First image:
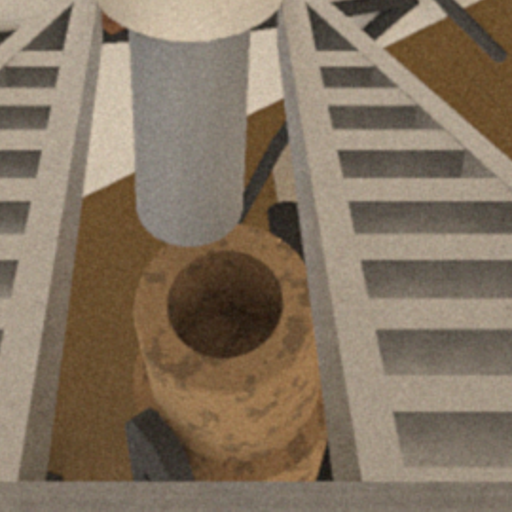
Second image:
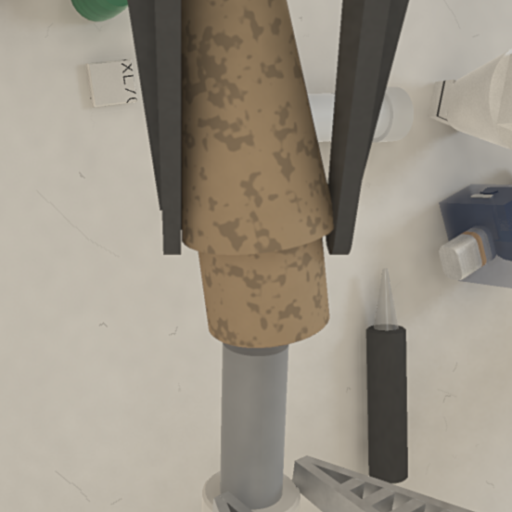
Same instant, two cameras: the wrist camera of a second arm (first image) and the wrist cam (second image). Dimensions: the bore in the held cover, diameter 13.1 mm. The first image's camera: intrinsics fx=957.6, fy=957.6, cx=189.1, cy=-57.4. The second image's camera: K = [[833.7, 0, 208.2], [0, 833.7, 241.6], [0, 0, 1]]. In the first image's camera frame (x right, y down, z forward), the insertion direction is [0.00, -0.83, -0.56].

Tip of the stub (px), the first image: (189, 202)
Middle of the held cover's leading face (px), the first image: (224, 301)
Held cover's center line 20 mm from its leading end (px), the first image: (237, 386)
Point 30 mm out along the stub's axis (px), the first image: (189, 356)
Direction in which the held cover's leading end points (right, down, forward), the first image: [-0.10, -0.77, -0.63]
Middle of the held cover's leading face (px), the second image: (268, 322)
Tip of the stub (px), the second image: (255, 341)
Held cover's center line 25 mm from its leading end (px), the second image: (252, 180)
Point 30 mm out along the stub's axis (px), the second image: (260, 181)
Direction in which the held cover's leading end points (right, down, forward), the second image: [0.13, 0.95, 0.29]
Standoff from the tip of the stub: 7.5 mm
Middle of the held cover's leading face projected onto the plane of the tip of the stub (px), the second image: (267, 362)
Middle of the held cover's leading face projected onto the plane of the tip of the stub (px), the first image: (226, 258)

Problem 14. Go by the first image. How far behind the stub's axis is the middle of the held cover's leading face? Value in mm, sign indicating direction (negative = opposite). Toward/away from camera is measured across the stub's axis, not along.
-7.6

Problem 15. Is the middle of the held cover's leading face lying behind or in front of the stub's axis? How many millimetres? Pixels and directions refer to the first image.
7.6 mm in front

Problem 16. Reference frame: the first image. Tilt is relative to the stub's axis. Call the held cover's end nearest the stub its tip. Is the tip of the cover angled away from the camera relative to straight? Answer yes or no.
no

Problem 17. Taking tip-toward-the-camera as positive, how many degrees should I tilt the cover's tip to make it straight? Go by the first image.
-5 degrees

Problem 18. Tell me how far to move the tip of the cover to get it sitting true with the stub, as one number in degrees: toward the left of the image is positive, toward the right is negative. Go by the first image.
-6°

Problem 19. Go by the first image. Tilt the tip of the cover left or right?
Right

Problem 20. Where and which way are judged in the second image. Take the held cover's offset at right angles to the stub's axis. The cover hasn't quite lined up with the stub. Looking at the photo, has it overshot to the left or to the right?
It has overshot to the right.
